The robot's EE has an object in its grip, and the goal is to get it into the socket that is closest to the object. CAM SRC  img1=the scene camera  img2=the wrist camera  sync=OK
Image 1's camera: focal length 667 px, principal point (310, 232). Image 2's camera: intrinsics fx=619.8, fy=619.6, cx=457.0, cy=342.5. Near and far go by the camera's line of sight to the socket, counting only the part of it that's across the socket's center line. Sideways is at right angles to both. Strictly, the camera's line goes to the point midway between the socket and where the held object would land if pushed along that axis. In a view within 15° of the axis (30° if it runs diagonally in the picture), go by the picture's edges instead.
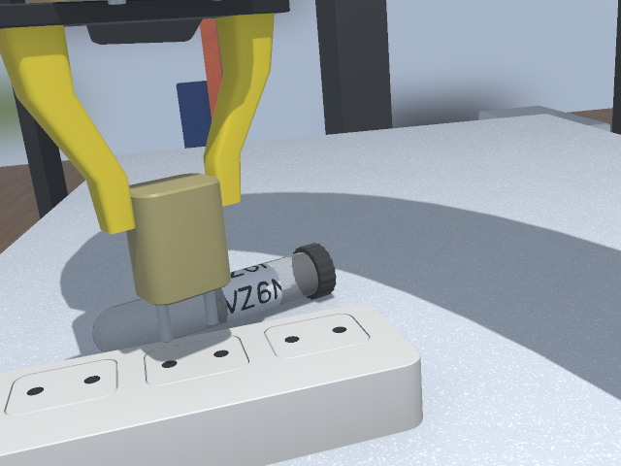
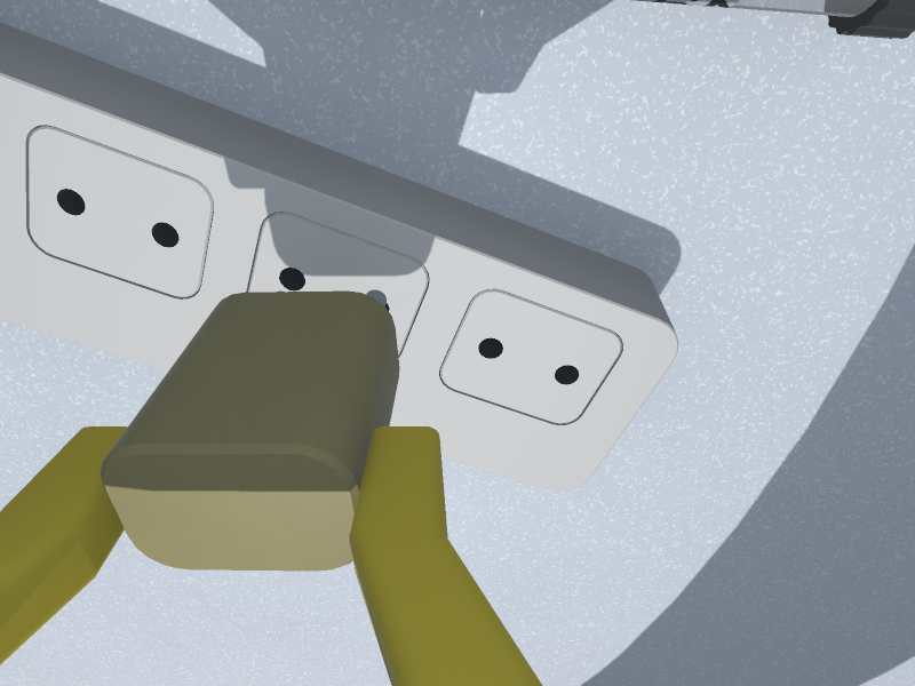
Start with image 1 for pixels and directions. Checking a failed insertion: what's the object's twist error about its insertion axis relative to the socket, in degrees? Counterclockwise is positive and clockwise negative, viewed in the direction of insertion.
22.9°
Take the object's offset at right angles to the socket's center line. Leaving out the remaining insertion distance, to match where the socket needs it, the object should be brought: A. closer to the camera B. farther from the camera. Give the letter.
A
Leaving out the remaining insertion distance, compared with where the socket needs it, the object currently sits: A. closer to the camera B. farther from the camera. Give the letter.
B
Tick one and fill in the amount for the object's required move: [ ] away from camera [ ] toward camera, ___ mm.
Toward camera, 4 mm
